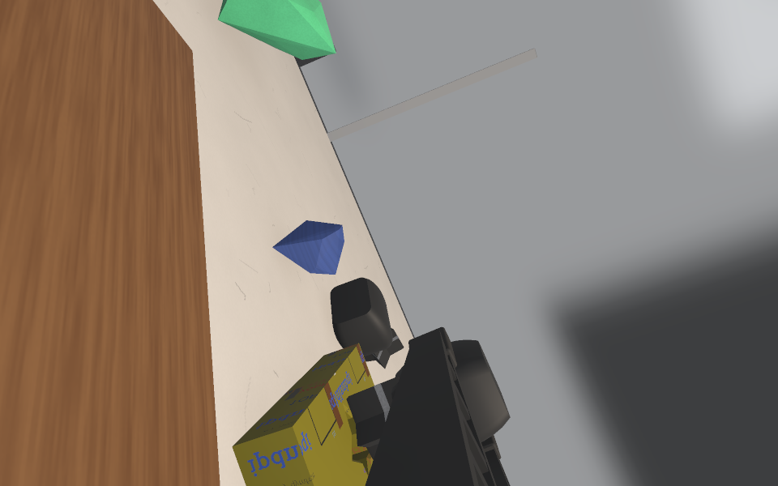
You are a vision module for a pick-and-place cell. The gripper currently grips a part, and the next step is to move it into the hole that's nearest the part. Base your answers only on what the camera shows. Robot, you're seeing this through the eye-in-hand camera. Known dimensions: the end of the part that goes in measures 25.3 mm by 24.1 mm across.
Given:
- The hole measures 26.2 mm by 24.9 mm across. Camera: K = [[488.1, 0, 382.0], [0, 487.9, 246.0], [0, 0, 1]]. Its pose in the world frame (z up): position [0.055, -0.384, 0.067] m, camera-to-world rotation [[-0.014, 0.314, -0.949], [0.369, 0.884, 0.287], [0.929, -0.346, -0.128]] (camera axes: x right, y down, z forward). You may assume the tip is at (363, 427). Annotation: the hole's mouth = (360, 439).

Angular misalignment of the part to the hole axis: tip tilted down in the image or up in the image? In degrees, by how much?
3° down
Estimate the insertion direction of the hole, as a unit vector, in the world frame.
[0.00, 0.00, -1.00]
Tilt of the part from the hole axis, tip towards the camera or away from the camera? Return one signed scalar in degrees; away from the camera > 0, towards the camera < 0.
1
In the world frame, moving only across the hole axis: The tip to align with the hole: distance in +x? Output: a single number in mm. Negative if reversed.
-3.4
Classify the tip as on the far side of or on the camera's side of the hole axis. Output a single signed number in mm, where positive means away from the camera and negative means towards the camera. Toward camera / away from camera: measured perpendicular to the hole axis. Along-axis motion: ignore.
-6.6
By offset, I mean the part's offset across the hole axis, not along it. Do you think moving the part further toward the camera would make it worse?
Yes
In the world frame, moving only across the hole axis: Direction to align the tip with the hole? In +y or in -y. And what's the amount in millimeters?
6.6 mm +y
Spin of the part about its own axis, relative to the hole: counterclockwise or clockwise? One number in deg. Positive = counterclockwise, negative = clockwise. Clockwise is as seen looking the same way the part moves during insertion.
3
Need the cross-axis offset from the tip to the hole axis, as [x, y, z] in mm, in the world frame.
[-3.4, 6.6, 0.0]
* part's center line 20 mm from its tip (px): (419, 405)
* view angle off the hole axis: 73°
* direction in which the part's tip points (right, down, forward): [-0.91, 0.40, 0.13]
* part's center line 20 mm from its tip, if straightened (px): (420, 409)
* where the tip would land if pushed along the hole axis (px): (352, 431)
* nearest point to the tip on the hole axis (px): (371, 436)
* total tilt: 3°
